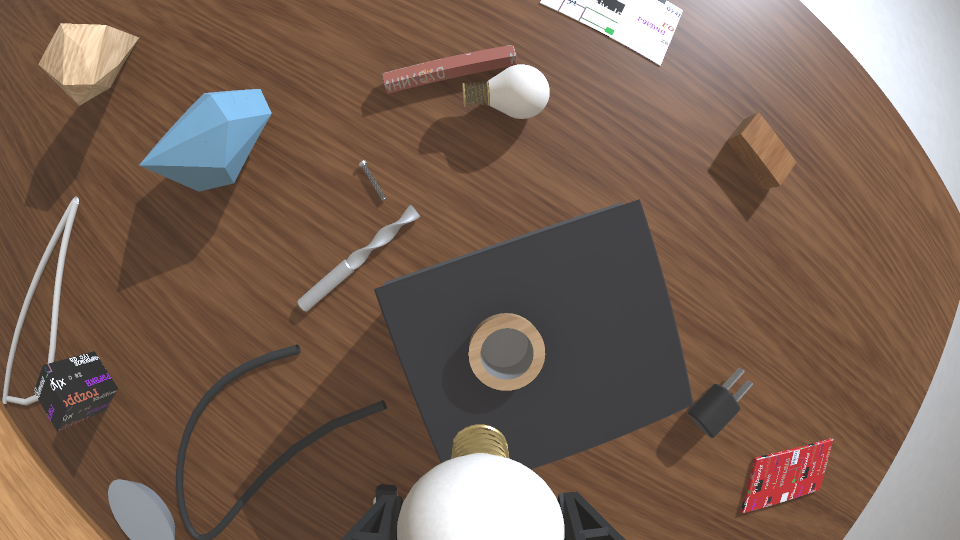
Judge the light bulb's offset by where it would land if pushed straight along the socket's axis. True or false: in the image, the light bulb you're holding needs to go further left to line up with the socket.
False

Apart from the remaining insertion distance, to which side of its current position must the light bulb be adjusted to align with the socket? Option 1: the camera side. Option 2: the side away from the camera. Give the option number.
1

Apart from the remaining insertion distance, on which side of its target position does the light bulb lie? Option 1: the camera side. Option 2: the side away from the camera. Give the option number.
2

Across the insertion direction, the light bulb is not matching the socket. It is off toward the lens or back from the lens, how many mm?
Back from the lens, 17.2 mm.

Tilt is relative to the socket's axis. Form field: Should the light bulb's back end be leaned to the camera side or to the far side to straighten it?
The back end should be leaned 5.5° to the camera side.

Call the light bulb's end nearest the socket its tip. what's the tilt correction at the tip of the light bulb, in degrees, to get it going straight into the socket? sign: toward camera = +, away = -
-5.5°

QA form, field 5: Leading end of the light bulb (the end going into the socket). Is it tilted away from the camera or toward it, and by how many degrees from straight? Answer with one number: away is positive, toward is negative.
-5.5°
